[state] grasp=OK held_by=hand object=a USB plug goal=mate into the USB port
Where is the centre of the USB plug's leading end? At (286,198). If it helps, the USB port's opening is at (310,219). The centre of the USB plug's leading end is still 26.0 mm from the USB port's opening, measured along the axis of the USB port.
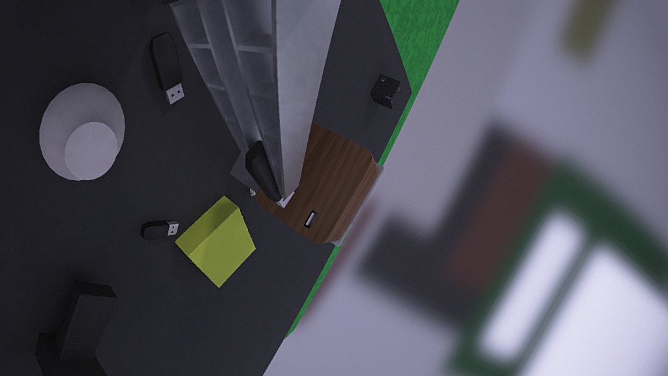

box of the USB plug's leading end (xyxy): [278, 189, 294, 208]
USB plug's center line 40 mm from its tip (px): (262,160)
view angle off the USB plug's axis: 33.0 deg
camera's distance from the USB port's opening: 18.0 cm
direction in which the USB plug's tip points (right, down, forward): [0.14, 0.49, 0.86]
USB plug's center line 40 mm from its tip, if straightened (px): (249,188)
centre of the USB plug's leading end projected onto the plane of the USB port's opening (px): (302,203)

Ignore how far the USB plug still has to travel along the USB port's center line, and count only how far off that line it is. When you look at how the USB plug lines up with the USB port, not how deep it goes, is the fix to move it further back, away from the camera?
No

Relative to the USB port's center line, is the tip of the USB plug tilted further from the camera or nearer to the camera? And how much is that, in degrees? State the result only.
further, 2.5 deg

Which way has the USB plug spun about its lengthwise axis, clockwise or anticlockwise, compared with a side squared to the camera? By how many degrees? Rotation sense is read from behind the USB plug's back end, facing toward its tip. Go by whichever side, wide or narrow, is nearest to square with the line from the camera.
anticlockwise, 25.4 deg

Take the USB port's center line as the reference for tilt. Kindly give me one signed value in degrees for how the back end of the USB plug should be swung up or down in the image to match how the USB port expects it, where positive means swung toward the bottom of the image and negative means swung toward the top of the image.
+21.1°
